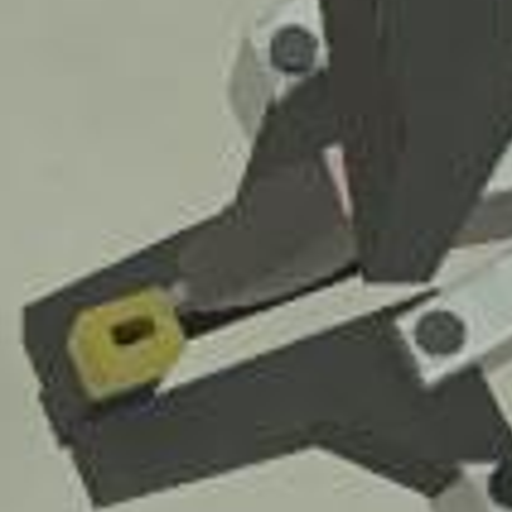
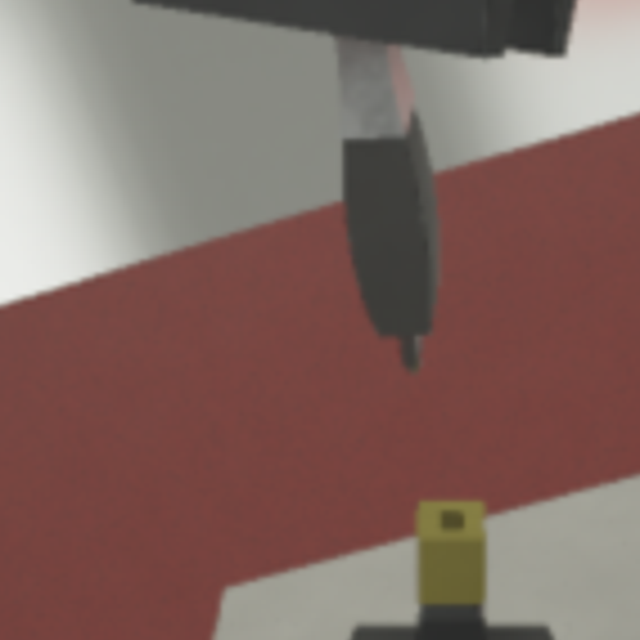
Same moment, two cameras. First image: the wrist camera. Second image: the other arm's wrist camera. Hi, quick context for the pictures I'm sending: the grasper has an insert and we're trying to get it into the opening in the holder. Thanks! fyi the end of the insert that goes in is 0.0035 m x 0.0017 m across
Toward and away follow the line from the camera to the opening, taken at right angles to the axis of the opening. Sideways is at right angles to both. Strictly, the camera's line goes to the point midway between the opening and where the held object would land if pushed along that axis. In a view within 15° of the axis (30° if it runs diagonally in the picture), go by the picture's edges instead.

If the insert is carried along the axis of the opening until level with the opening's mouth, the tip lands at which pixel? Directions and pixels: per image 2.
x=417, y=514
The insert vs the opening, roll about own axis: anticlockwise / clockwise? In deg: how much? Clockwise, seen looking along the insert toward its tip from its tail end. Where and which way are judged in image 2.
Unclear from this view: somewhere between 16.0 deg clockwise and 13.0 deg anticlockwise. I'd look again from closer, or from another side.
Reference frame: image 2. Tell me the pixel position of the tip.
x=415, y=367
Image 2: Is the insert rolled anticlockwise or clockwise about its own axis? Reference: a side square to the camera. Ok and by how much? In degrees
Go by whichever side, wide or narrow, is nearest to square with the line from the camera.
Hard to tell from this view: somewhere between 41.0 deg clockwise and 11.0 deg anticlockwise. A closer look or another angle would help.
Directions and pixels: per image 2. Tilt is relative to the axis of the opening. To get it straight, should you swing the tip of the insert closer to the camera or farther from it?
closer
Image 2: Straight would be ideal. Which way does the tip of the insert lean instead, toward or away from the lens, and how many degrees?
Away from the lens, 20.4°
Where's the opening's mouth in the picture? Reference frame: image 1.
x=133, y=330
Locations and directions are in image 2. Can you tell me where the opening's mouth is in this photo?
x=451, y=519
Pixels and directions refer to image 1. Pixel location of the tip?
x=172, y=307
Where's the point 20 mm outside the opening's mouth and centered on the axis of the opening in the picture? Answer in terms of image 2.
x=449, y=305
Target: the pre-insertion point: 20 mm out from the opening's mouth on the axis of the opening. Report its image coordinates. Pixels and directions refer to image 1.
x=187, y=240
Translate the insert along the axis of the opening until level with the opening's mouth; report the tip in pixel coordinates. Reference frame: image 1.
x=135, y=365
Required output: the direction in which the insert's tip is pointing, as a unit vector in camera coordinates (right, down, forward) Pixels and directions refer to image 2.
[0.12, 0.76, 0.64]
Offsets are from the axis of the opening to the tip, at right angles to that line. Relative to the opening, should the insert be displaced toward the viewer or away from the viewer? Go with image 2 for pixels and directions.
Toward the viewer
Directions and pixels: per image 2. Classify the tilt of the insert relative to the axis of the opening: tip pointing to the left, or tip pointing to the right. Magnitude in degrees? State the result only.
Right, 5.5 deg
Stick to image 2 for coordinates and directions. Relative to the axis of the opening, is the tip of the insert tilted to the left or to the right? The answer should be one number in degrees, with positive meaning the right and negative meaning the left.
5.5
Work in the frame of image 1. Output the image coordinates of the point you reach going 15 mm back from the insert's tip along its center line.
x=290, y=232
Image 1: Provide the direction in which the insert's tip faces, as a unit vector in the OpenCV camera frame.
[-0.41, 0.34, 0.85]
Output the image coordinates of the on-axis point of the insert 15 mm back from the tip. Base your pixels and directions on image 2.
x=393, y=220
